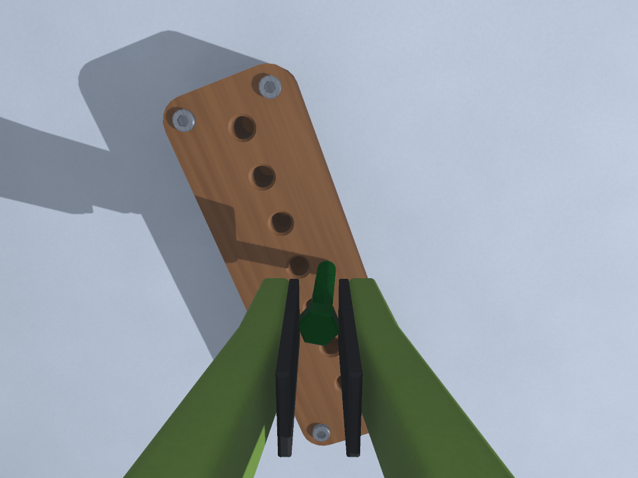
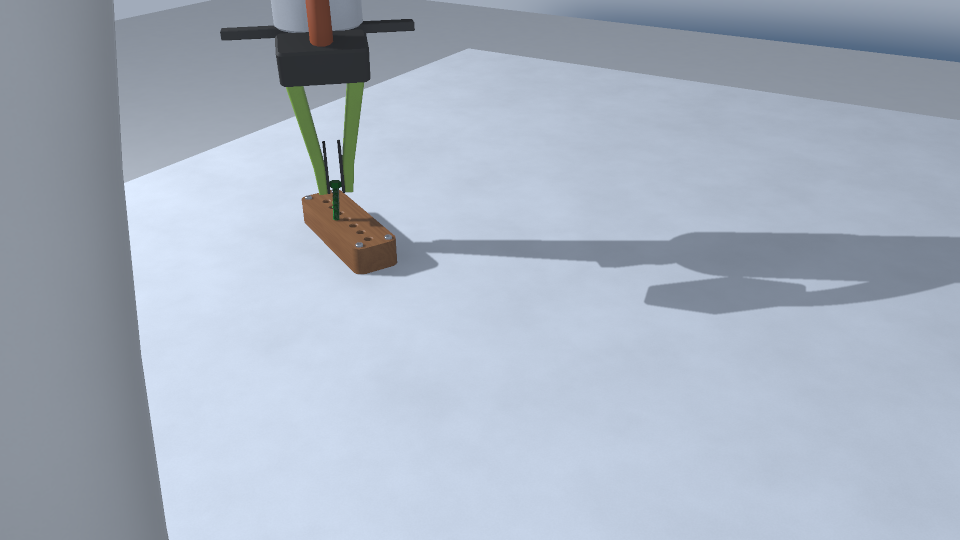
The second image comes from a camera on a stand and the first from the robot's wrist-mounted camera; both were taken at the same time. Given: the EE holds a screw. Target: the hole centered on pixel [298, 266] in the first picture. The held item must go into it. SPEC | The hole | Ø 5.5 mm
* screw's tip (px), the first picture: (326, 268)
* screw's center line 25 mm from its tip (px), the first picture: (319, 319)
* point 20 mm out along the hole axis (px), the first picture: (294, 299)
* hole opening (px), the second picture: (346, 219)
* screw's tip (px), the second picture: (336, 219)
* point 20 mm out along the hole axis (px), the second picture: (344, 194)
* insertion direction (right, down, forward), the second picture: [0.00, 0.87, 0.49]
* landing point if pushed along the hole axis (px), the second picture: (336, 219)
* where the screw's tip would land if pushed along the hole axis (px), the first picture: (326, 268)
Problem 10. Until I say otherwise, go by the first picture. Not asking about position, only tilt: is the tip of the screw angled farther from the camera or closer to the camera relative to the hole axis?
closer
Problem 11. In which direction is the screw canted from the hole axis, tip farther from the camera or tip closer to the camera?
closer
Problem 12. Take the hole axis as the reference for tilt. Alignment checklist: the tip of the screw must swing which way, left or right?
left
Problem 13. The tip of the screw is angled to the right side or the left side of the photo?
It is angled to the right side.
